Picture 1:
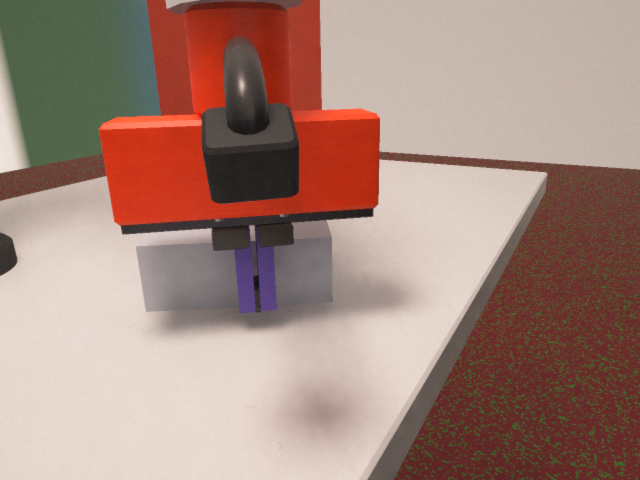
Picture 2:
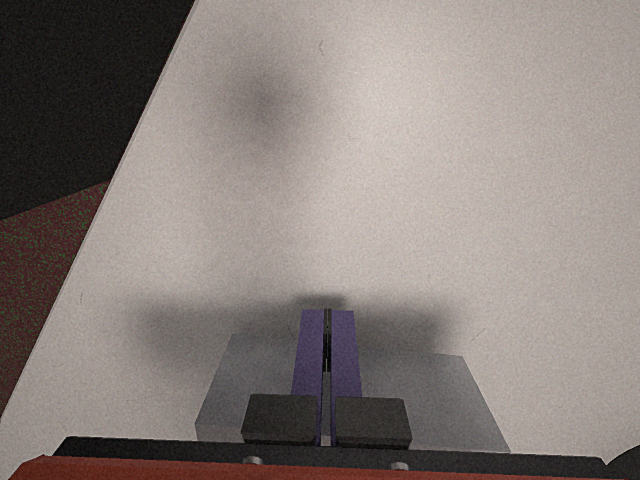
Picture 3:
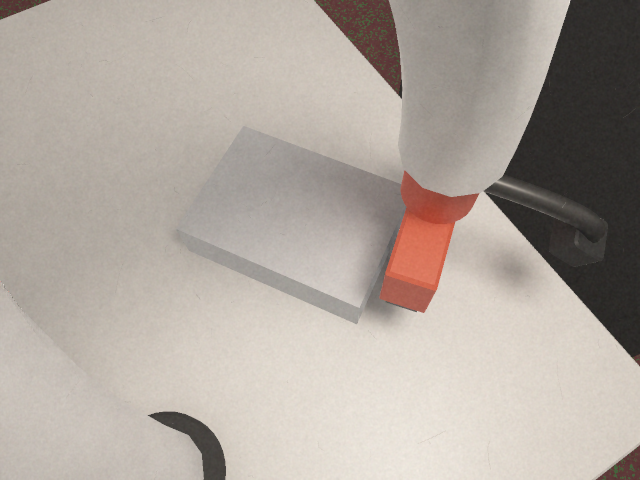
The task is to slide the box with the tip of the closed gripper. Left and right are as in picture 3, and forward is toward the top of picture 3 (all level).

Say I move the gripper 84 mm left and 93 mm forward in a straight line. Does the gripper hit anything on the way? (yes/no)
yes
